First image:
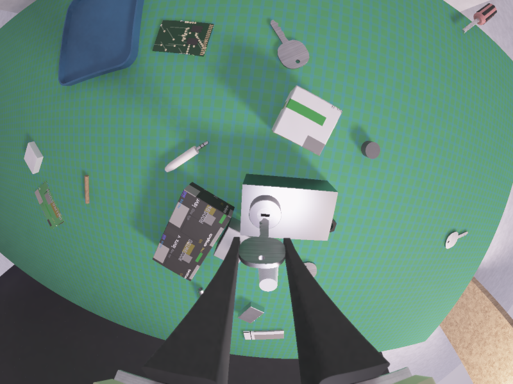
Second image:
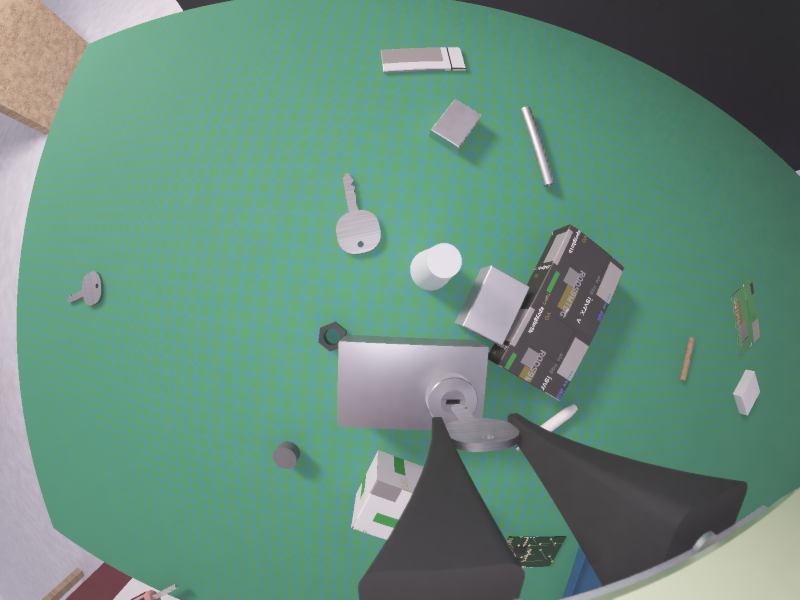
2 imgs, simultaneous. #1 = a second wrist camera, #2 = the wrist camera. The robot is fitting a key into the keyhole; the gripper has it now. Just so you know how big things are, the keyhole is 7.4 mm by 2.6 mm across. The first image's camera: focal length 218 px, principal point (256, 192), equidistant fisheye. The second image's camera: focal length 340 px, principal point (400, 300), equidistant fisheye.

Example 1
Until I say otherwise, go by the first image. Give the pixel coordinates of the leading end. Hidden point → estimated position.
(264, 219)
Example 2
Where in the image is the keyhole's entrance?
(265, 215)
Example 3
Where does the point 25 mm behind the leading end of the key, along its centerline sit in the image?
(263, 237)
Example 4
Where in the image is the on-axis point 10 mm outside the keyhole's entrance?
(265, 220)
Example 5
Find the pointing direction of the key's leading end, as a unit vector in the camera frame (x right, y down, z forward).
[0.06, -0.36, 0.93]
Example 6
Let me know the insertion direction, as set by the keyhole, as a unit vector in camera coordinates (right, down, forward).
[0.04, -0.33, 0.94]
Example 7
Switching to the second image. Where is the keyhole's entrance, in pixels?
(453, 401)
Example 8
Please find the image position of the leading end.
(457, 406)
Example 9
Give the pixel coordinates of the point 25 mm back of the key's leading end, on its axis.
(470, 421)
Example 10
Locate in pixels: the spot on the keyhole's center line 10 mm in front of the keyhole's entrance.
(457, 407)
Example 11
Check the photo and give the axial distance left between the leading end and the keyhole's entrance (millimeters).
7.5
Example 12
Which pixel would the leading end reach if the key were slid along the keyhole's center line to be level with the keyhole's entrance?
(454, 401)
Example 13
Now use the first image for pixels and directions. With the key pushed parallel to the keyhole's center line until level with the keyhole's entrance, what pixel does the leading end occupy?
(264, 215)
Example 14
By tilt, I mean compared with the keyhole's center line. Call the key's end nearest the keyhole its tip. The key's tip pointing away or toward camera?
toward
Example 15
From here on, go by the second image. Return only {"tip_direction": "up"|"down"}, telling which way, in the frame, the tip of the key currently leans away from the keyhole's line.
{"tip_direction": "down"}
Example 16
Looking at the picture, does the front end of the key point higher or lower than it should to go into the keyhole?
lower
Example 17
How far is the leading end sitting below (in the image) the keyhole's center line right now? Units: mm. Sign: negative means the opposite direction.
-0.1
